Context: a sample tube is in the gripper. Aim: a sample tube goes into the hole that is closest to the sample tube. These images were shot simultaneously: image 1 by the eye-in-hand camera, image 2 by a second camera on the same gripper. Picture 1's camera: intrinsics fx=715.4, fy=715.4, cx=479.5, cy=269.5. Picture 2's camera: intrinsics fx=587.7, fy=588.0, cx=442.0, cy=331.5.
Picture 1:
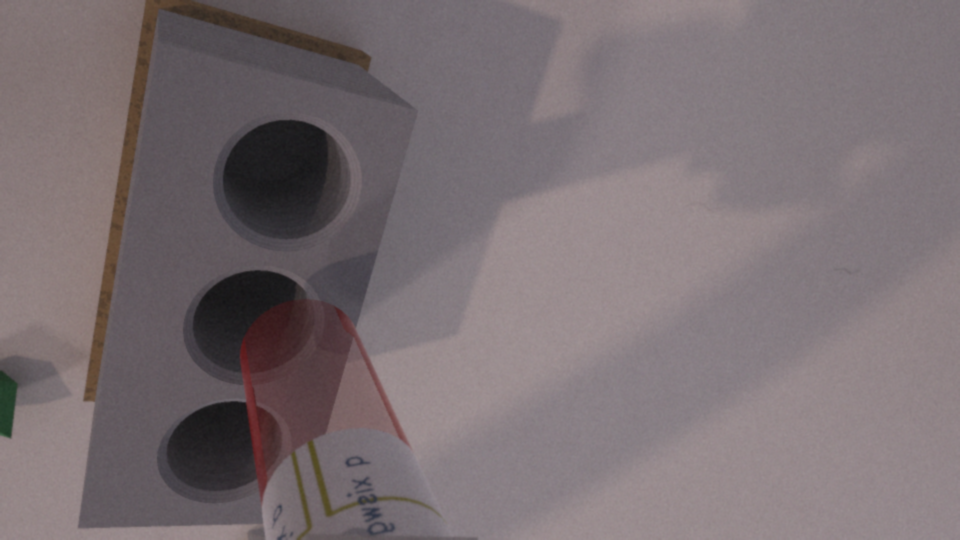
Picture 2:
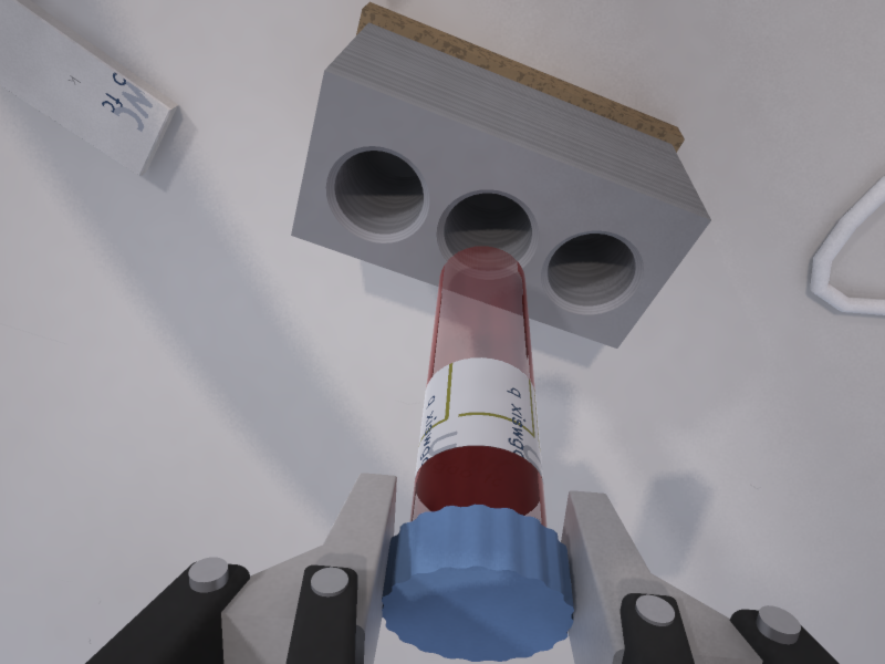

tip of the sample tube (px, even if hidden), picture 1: [300, 349]
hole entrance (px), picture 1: [256, 327]
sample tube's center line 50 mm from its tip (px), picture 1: [348, 506]
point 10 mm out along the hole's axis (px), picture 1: [261, 350]
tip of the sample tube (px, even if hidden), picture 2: [482, 281]
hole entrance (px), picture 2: [487, 237]
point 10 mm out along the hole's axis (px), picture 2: [485, 255]
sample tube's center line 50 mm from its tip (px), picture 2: [480, 407]
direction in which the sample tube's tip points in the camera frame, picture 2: [0.06, -0.62, 0.78]
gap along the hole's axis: 12.0 mm
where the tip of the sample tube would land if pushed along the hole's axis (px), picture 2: [484, 259]
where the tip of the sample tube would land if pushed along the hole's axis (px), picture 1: [292, 322]

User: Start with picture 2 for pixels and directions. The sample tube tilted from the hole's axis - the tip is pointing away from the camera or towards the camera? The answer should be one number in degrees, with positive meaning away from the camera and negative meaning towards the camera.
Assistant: 1

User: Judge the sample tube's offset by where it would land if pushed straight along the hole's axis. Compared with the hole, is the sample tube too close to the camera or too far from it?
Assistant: Too far

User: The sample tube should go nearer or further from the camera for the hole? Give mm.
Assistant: Nearer, 7.7 mm.

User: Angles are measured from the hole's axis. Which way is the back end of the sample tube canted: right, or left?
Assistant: It's canted right.
